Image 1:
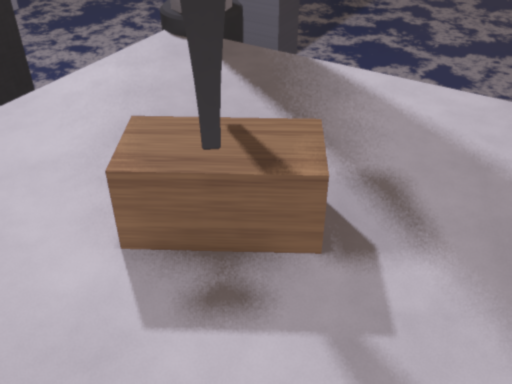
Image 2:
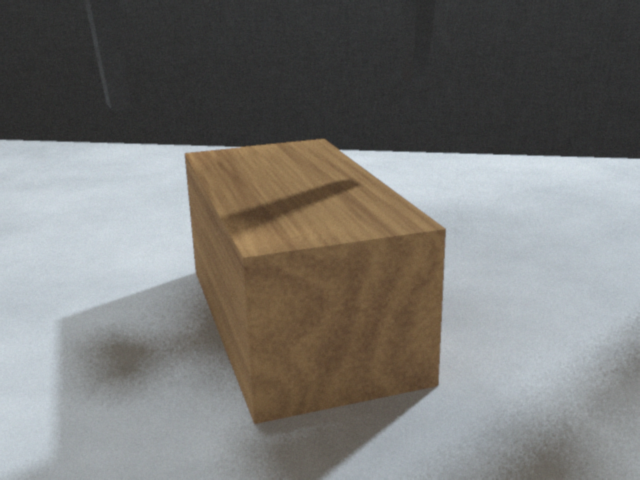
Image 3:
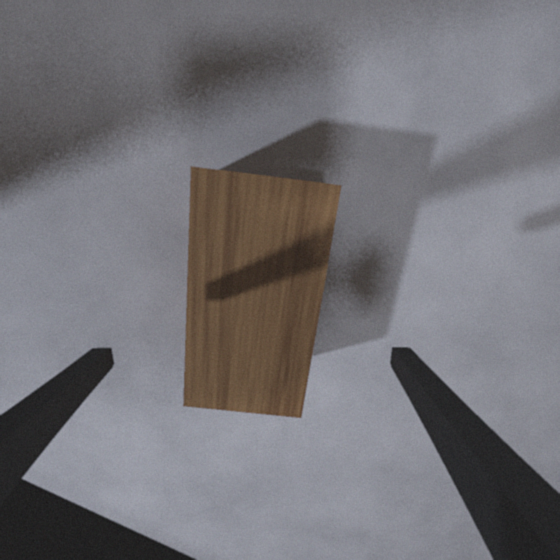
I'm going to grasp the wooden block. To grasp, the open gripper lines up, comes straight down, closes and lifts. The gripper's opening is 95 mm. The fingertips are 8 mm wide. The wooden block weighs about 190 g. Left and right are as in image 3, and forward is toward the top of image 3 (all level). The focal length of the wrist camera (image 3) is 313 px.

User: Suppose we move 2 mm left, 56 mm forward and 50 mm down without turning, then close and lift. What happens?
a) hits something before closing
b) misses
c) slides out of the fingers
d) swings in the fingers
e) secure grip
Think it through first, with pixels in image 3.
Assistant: Open fingertips: (145, 184) and (362, 183)
Their height above the table: 30 mm
Way in: clear.
The fingers overlap it by 21 mm from their tips.
Width at the pads: 57 mm
Once gripped, the pads press on it head-on.
Weight: about 190 g
Center of mass: (257, 288), 52 mm horizontally from the middle of where it's gripped
The pads can hold that.
Answer: e

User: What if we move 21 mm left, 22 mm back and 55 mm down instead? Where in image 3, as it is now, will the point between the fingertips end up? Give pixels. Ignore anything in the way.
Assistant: (223, 336)

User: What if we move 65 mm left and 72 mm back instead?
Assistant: (99, 508)
